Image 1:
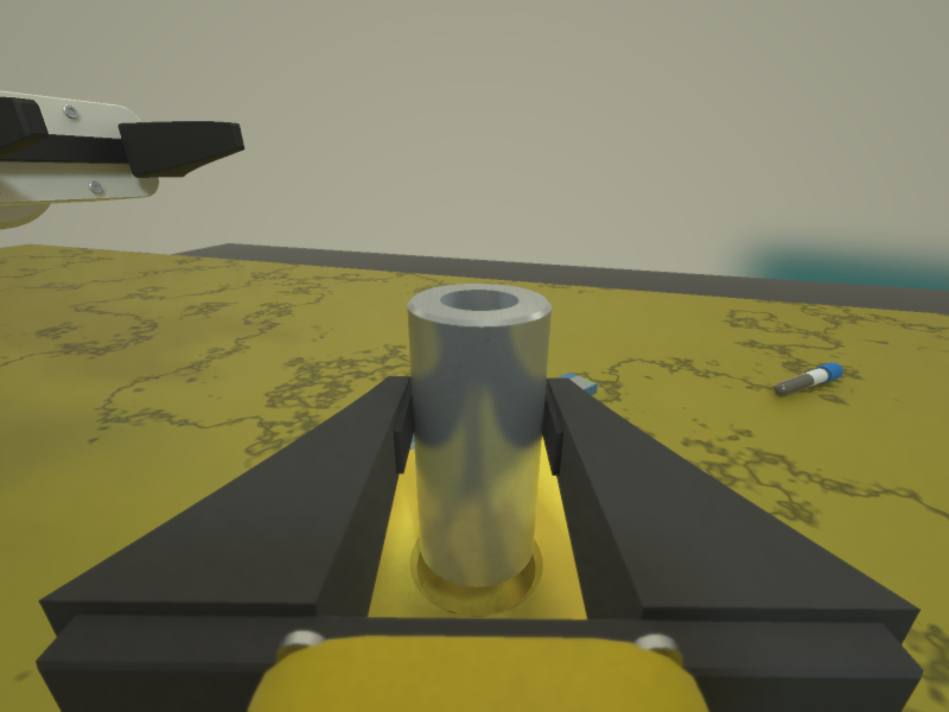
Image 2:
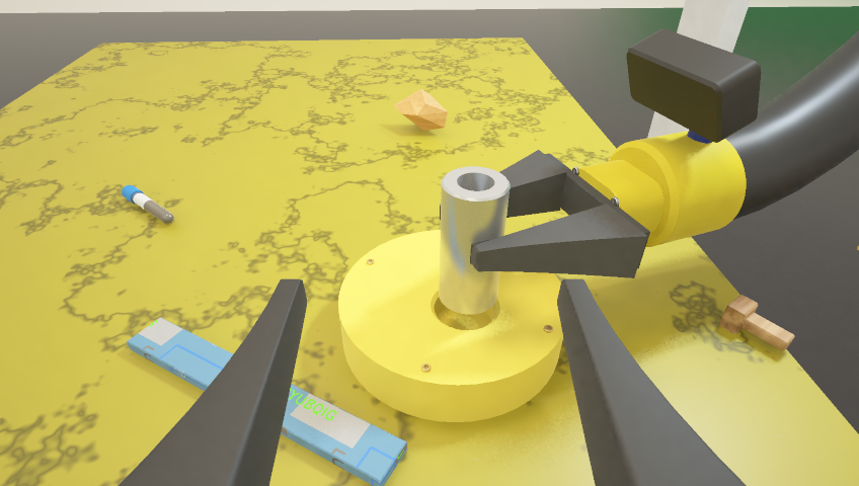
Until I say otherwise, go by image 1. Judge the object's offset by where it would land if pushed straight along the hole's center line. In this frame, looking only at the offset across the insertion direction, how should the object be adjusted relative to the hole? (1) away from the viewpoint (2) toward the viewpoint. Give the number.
1

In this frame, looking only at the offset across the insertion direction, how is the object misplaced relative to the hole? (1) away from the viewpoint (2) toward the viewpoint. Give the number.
2
